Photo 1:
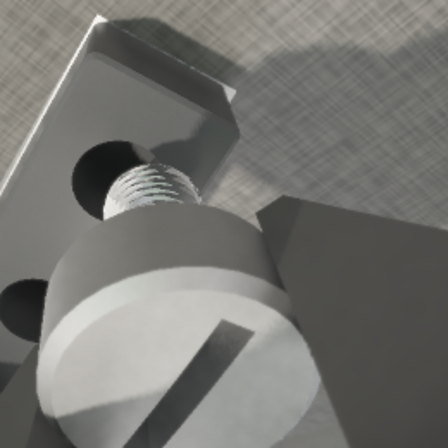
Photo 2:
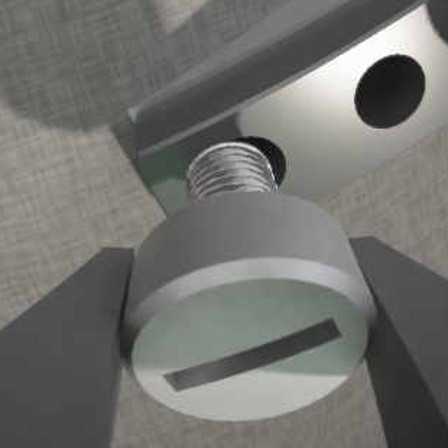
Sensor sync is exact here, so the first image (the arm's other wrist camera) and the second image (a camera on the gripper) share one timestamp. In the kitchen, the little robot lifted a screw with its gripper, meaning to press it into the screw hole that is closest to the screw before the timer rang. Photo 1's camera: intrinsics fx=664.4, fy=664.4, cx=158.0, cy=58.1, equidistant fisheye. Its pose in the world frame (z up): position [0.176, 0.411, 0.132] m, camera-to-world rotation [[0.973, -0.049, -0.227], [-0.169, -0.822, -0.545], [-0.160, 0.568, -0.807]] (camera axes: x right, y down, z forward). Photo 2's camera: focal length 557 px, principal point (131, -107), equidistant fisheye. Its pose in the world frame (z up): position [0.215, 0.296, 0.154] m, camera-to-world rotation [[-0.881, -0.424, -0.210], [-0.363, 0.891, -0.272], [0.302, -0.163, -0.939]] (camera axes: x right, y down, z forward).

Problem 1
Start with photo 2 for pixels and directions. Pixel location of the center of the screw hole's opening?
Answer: (246, 172)
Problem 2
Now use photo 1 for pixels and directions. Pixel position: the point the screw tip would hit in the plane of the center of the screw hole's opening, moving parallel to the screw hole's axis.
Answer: (152, 185)
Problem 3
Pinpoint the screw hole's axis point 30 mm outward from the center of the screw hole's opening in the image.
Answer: (113, 260)
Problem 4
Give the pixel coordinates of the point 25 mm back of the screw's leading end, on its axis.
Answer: (163, 269)
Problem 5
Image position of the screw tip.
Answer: (152, 205)
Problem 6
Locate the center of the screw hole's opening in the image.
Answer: (118, 183)
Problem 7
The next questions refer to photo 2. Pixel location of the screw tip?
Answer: (229, 176)
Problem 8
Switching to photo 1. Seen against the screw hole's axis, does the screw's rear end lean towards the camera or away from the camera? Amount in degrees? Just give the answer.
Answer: Towards, 3°
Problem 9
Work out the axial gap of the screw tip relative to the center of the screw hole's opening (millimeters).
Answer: 9.2 mm
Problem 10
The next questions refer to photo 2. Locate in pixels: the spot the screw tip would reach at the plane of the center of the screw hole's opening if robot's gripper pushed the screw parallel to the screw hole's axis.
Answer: (224, 158)
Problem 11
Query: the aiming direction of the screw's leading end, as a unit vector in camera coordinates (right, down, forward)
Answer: [0.10, -0.02, 1.00]
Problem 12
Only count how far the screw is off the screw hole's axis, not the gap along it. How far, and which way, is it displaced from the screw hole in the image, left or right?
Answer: 4.2 mm left
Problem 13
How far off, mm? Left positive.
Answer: 4.2 mm
